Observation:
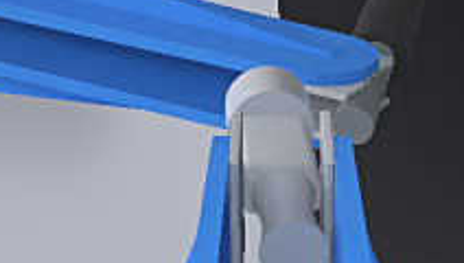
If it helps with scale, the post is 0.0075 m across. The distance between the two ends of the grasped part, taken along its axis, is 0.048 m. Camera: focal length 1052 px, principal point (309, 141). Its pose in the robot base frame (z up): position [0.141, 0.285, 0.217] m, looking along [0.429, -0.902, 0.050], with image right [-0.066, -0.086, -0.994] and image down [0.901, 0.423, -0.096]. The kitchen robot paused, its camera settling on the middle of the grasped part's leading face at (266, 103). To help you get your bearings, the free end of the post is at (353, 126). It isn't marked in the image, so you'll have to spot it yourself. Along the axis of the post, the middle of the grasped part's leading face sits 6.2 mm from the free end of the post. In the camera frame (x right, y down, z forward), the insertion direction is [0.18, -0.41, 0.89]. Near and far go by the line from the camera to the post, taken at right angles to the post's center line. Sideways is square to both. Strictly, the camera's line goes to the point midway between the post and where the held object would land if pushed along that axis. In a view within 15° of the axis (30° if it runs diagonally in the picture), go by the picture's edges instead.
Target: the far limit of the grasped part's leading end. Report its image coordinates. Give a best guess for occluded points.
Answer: (252, 138)
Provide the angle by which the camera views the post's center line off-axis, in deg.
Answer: 25°
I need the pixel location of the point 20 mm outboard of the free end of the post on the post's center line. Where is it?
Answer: (336, 174)
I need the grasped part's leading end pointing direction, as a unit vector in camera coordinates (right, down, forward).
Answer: [-0.11, -0.46, 0.88]
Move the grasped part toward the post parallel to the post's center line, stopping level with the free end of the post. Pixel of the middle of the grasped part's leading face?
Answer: (273, 91)
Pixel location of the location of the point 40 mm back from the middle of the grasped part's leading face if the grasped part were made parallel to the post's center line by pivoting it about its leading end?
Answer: (207, 209)
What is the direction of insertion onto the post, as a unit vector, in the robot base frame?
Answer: [0.00, -1.00, -0.09]
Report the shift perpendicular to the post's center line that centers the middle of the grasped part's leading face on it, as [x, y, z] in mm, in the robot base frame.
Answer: [4.9, 1.4, -15.1]
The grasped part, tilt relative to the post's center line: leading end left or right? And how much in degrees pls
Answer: Left, 16°
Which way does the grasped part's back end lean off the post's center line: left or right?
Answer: Right
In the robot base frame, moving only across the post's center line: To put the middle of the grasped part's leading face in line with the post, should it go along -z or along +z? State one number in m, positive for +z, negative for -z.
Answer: -0.015
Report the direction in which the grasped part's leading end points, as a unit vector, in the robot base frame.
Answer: [-0.03, -0.98, 0.20]
